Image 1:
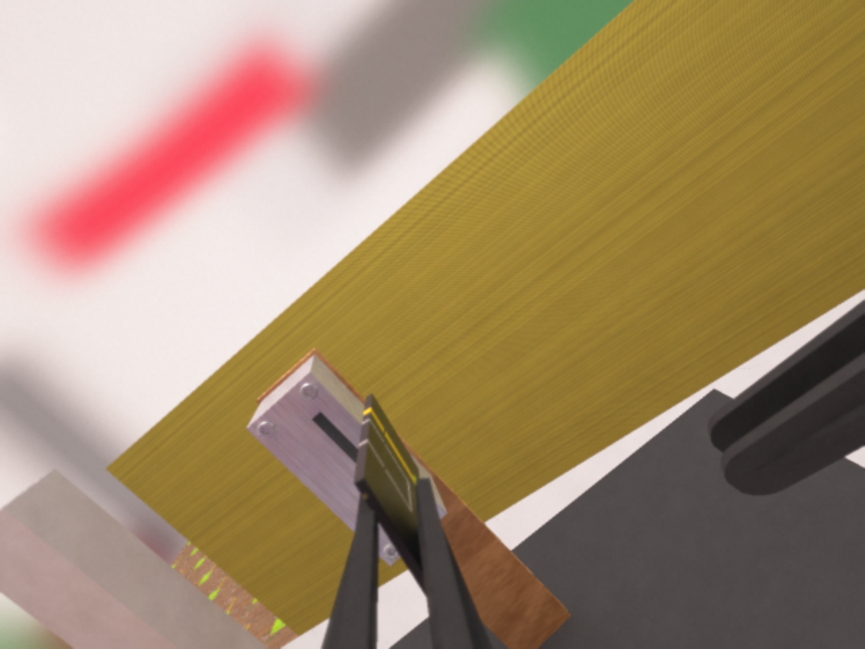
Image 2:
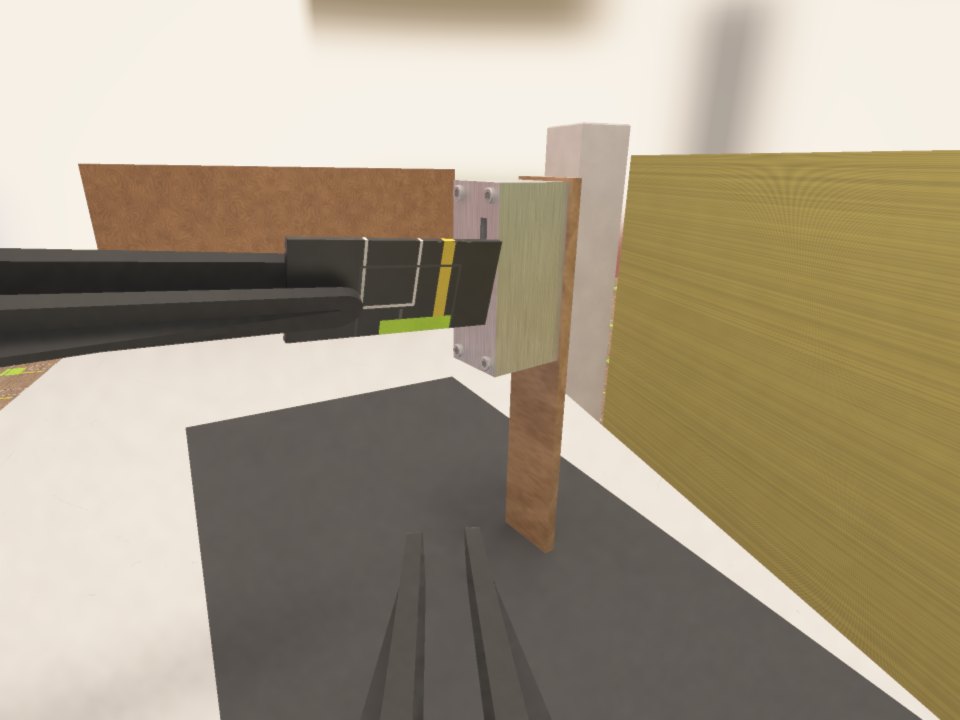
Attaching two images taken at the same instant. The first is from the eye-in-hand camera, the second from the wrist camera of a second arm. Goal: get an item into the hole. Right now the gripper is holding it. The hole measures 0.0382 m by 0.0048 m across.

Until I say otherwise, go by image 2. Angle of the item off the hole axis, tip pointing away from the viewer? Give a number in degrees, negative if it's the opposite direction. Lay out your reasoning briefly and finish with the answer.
If it were straight, the item would be seen about 52° from end-on
It's seen about 54° from end-on
Its tail end leans 54 - 52 = 2° away from the viewer, so its tip points toward the viewer
Answer: -2
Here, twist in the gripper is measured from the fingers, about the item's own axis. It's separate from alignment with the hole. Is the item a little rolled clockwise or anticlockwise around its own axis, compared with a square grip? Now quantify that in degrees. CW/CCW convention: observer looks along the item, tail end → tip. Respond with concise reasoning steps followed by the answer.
Across its tip, its midline runs from [483, 323] to [500, 240]
Square in the fingers, that would run from [474, 311] to [511, 252]
So it's rolled about 27° anticlockwise
Answer: 27 deg anticlockwise
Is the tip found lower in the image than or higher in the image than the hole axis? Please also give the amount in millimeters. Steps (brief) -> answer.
Tip at [492, 283], hole at [482, 262]
Gap along the axis ≈ 9.6 mm
Pushed straight in, it lands at [509, 280]
Its miss has a component of 22.0 px toward the bottom of the picture
Scale that way ≈ 2.34 px/mm
Offset = 22.0 / 2.34 = 9.4 mm
Answer: 9.4 mm lower
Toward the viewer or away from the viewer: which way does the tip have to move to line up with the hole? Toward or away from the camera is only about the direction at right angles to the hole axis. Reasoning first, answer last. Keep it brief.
Image 2: tip at [492, 283], hole at [482, 262]
Image 1: tip at [392, 432], hole at [348, 447]
Let g be the gap along the axis, d the offset away from image 2's camera, and s the offset downward in image 2
s ≈ 9.4 mm
In image 2 it looks -2.7 mm out along the axis: 0.8 g + 0.6 d - 0.01 s = -2.7
In image 1 it looks 17.7 mm across the axis (right is positive): -0.6 d + 0.8 s = 17.7
Solving: g = 9.5 mm, d = -17.0 mm
Answer: away
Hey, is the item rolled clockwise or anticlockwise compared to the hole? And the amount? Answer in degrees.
11 deg clockwise
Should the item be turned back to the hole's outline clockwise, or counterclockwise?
counterclockwise
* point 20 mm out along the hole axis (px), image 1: [349, 466]
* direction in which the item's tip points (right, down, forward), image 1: [-0.09, -0.10, 0.99]
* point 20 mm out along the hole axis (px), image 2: [445, 266]
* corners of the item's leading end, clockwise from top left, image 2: [498, 239], [502, 241], [485, 324], [482, 322]
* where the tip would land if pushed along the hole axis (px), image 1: [390, 425]
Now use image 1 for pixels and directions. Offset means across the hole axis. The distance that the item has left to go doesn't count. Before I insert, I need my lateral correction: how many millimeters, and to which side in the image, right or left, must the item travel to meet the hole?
18.5 mm, left
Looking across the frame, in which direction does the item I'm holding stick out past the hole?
To the right.
